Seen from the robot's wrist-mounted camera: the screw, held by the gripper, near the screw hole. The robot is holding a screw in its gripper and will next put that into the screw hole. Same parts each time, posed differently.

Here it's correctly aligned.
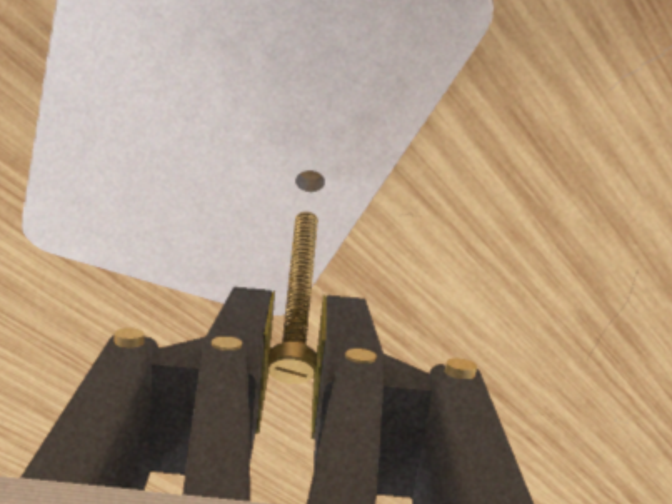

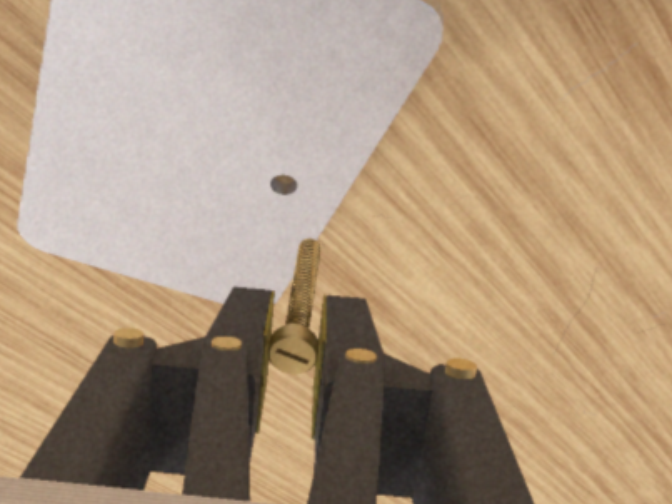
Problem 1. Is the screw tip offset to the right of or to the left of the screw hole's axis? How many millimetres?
Right, 7.2 mm
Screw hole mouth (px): [283, 185]
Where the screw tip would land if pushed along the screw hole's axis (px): [316, 177]
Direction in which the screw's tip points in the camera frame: [0.15, -0.70, 0.70]

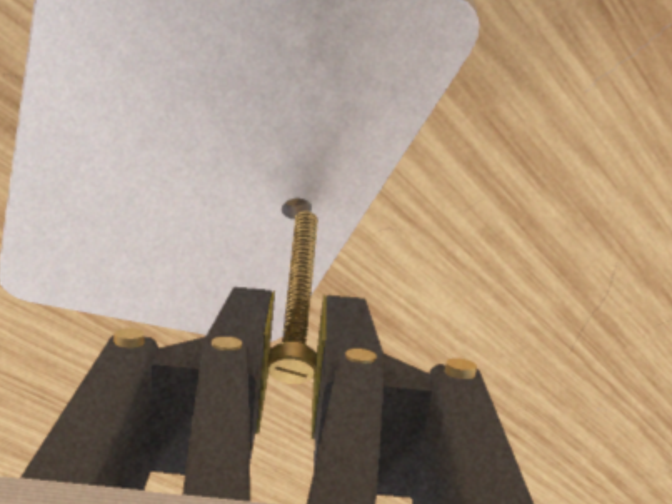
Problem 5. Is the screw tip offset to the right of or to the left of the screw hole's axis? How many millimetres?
Right, 2.0 mm
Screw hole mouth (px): [296, 209]
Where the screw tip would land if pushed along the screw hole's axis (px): [306, 210]
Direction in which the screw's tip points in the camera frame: [0.11, -0.88, 0.45]

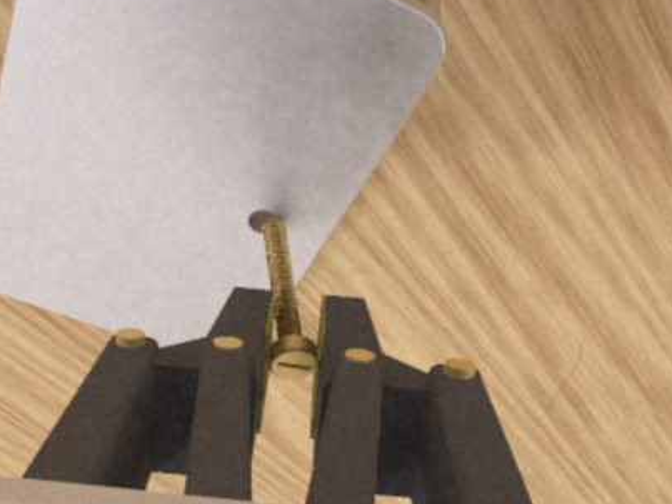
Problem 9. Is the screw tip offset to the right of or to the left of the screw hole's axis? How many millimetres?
Right, 2.4 mm
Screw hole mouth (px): [262, 221]
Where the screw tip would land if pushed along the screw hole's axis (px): [274, 224]
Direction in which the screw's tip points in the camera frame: [-0.08, -0.83, 0.55]

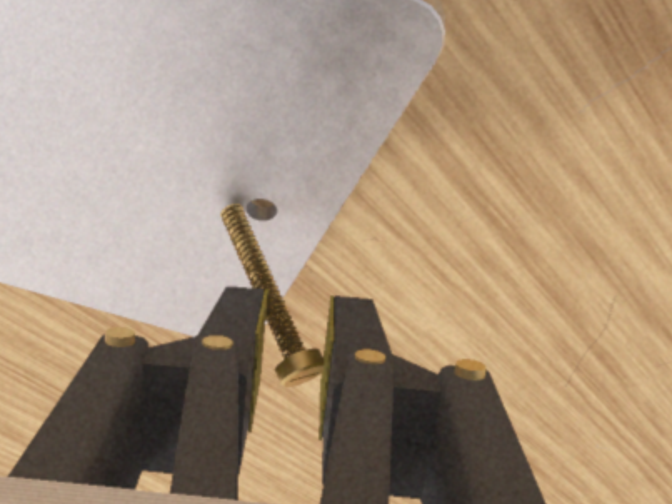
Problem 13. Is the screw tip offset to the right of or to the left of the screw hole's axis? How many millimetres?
Left, 6.2 mm
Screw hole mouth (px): [261, 210]
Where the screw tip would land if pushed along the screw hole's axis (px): [231, 205]
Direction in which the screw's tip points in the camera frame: [-0.38, -0.90, 0.21]

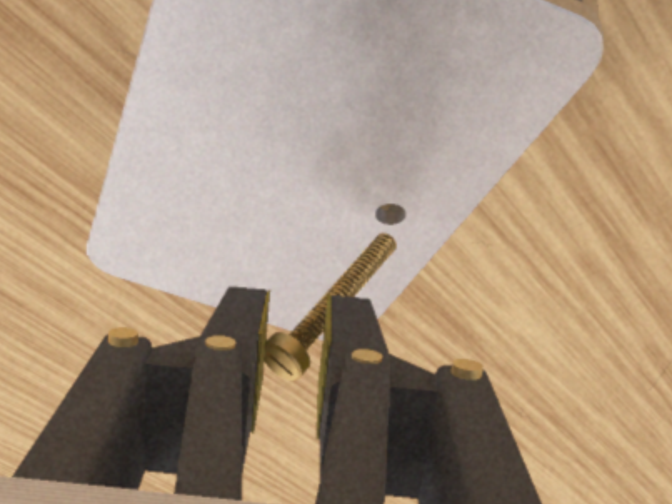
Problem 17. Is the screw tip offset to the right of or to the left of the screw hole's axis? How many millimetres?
Left, 0.2 mm
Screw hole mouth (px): [390, 214]
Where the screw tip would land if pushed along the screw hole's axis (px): [389, 218]
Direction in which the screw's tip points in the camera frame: [0.61, -0.70, 0.38]

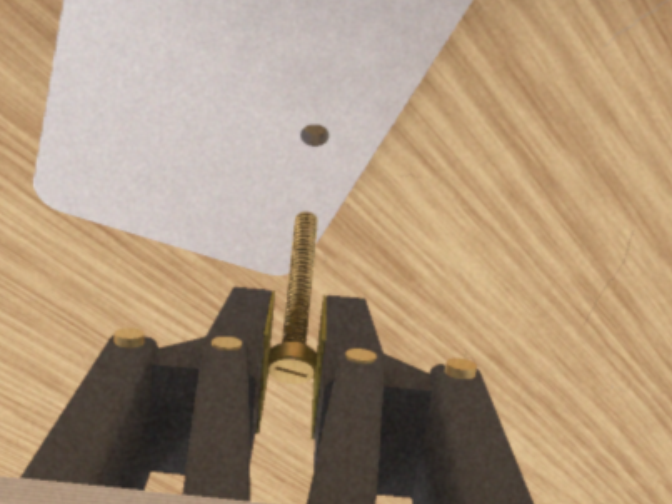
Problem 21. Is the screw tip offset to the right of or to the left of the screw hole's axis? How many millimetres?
0.0 mm
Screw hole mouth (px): [314, 135]
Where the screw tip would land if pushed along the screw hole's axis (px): [314, 136]
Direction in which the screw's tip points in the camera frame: [0.11, -0.88, 0.45]

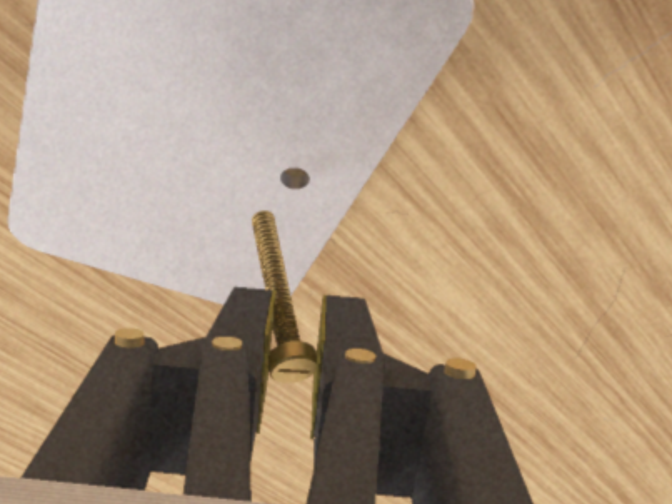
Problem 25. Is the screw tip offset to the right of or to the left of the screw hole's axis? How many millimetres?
Left, 5.8 mm
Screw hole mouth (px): [294, 178]
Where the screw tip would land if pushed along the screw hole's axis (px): [267, 176]
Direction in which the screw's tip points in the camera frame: [-0.14, -0.88, 0.45]
